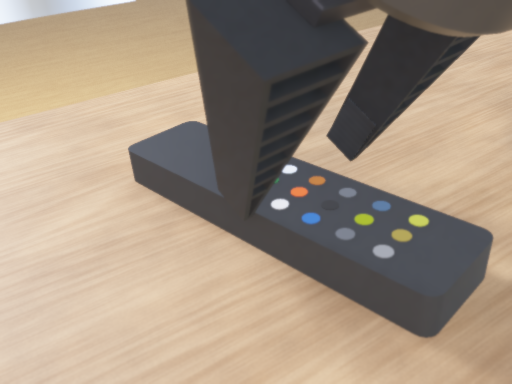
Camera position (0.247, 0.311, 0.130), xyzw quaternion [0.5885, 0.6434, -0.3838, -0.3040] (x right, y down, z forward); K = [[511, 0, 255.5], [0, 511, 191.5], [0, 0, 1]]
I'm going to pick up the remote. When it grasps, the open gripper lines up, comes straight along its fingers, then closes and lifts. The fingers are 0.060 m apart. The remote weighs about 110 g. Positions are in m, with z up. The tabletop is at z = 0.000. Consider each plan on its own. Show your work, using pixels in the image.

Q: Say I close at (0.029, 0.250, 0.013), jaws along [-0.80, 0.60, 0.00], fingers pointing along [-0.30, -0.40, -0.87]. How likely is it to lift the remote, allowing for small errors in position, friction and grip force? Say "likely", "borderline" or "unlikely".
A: Open fingertips: (153, 185) and (244, 139)
Their height above the table: 0.013 m
Way in: clear.
The fingers overlap it by 0.011 m from their tips.
Width at the pads: 0.044 m
Once gripped, the pads press on it head-on.
Weight: about 110 g
Center of mass: (278, 200)
The pads can hold that.
Answer: likely

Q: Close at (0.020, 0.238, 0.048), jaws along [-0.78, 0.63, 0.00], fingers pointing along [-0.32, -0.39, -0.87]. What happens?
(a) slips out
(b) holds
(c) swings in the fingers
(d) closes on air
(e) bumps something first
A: Open fingertips: (117, 106) and (220, 71)
Their height above the table: 0.048 m
Way in: clear.
Between the pads: nothing. They close 0.030 m short of it.
Answer: d

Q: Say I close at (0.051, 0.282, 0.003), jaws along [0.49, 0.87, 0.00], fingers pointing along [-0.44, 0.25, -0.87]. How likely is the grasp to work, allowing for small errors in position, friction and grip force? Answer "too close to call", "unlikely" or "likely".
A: Open fingertips: (214, 185) and (320, 222)
Their height above the table: 0.003 m
Way in: a finger hits the remote at (183, 175).
Answer: unlikely

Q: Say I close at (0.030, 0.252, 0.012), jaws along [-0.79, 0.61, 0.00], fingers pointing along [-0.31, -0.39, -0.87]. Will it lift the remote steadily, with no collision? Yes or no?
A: Open fingertips: (156, 188) and (249, 143)
Their height above the table: 0.012 m
Way in: clear.
The fingers overlap it by 0.012 m from their tips.
Width at the pads: 0.044 m
Once gripped, the pads press on it head-on.
Weight: about 110 g
Center of mass: (278, 200)
The pads can hold that.
Answer: Yes

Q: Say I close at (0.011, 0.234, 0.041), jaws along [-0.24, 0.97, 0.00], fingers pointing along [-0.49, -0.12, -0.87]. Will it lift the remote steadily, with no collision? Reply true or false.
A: Open fingertips: (113, 101) and (233, 89)
Their height above the table: 0.041 m
Way in: clear.
Between the pads: nothing. They close 0.021 m short of it.
Answer: false
